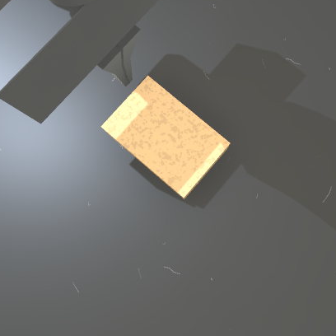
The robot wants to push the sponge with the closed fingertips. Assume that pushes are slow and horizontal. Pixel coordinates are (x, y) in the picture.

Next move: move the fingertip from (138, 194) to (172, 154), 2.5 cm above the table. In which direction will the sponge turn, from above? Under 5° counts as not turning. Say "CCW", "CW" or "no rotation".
CCW
